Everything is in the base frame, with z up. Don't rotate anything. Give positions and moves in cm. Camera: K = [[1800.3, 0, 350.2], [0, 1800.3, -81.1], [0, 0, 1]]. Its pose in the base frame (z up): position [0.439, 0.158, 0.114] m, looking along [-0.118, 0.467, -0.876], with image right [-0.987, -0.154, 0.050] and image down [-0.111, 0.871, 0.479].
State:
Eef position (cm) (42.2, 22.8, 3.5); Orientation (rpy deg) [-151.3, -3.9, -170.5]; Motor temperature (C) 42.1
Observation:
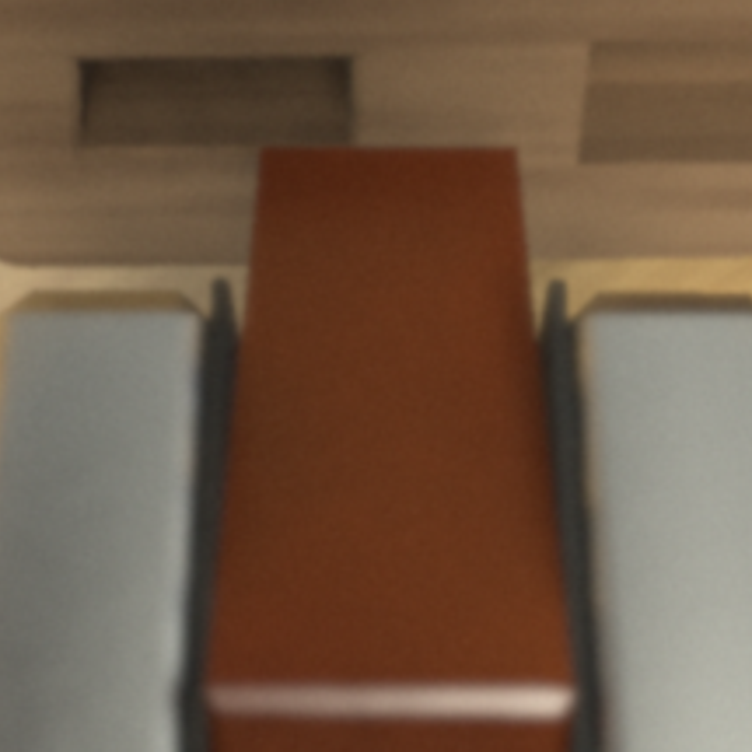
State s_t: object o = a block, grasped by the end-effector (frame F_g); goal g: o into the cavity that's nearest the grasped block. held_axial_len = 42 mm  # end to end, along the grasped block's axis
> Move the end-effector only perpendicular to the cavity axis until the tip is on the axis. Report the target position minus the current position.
(1.2, -0.1, 0.0)
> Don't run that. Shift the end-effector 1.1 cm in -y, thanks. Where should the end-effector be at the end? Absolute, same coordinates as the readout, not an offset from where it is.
(42.2, 21.7, 3.5)
